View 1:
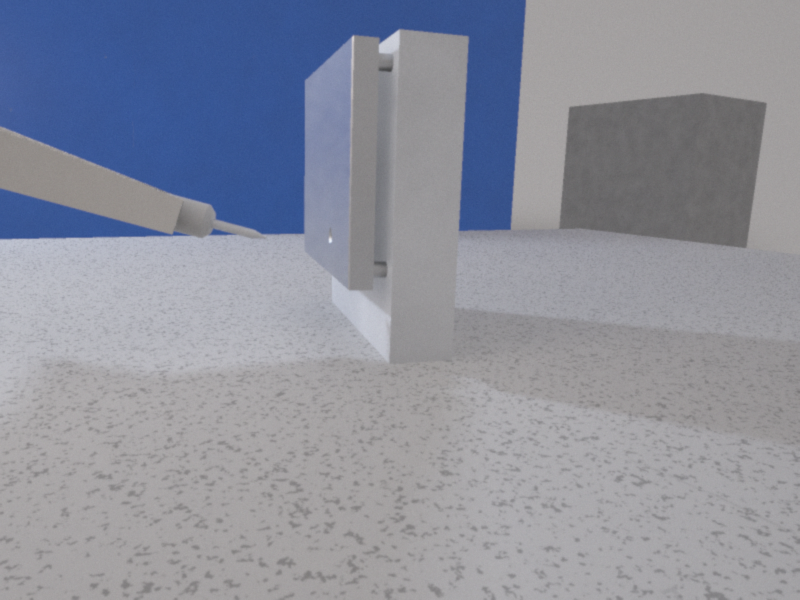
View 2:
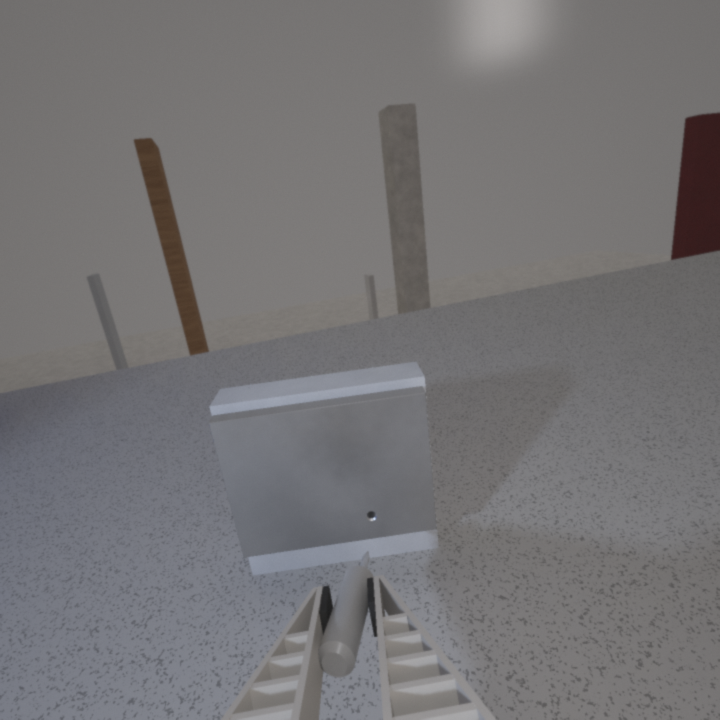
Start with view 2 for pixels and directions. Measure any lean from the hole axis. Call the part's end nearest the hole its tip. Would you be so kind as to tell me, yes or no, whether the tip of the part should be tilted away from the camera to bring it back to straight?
No
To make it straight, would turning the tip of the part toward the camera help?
Yes
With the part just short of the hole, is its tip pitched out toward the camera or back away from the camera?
Back away from the camera
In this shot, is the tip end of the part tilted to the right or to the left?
It's tilted to the right.
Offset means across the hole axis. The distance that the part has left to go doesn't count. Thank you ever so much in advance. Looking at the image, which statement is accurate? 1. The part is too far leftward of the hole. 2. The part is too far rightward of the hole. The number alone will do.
1
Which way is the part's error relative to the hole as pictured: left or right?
Left
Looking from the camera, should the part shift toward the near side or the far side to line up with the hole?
Near side
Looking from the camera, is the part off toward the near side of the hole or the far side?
Far side
